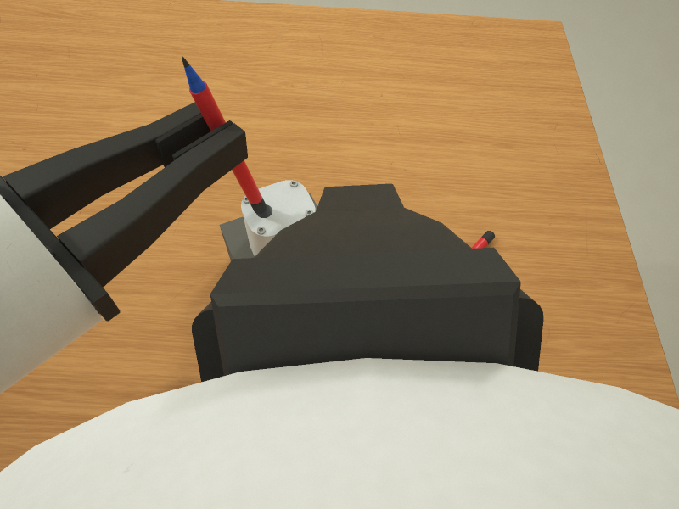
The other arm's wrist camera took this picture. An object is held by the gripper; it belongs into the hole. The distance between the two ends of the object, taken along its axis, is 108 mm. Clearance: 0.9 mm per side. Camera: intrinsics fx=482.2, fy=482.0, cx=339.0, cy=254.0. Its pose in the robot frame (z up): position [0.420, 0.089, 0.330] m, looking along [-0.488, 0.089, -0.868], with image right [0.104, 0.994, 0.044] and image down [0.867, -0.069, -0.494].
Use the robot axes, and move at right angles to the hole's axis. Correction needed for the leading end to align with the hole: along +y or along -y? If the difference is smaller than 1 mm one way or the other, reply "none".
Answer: +y
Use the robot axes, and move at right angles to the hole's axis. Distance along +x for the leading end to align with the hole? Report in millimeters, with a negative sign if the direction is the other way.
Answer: 0
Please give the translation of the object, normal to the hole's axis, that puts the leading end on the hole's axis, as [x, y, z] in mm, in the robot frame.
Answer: [0.2, 1.9, 0.0]
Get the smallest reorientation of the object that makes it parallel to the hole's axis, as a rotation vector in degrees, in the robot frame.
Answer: [-11, 0, 0]
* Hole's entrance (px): (264, 211)
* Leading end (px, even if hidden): (260, 209)
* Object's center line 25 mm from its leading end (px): (247, 183)
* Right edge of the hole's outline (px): (272, 210)
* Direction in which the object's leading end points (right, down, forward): [0.15, 0.48, 0.87]
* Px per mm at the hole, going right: 1.7
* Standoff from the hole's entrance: 2 mm
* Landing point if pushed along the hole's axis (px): (261, 211)
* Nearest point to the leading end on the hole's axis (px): (264, 209)
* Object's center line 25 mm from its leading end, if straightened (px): (256, 183)
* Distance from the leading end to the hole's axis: 2 mm
